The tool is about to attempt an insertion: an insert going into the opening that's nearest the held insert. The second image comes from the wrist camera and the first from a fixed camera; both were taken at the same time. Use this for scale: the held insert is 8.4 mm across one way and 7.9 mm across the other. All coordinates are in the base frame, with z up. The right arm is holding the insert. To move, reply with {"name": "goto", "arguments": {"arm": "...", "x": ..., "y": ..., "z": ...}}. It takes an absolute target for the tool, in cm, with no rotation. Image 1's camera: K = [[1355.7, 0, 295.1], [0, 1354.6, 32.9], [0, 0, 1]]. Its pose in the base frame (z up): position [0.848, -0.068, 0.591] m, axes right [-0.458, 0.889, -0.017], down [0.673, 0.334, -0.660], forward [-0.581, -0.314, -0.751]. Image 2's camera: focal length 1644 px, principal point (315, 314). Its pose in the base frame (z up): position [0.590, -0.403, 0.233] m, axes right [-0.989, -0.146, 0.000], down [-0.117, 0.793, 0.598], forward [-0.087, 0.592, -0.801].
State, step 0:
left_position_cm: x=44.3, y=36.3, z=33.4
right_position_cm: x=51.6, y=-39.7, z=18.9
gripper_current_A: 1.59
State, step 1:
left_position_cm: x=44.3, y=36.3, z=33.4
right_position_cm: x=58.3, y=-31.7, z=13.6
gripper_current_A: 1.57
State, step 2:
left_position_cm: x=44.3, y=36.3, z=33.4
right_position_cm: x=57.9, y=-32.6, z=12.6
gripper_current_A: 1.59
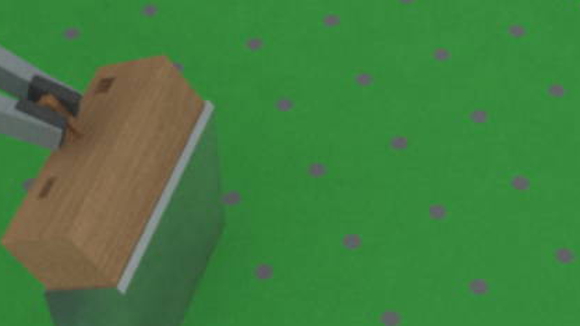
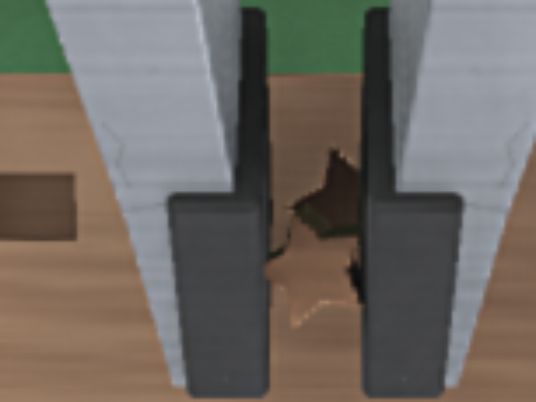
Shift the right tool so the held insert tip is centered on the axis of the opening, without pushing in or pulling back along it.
{"name": "goto", "arguments": {"arm": "right", "x": 57.7, "y": -33.0, "z": 12.4}}
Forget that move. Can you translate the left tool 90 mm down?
{"name": "goto", "arguments": {"arm": "left", "x": 44.3, "y": 36.3, "z": 24.4}}
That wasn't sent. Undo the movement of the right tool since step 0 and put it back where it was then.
{"name": "goto", "arguments": {"arm": "right", "x": 51.6, "y": -39.7, "z": 18.9}}
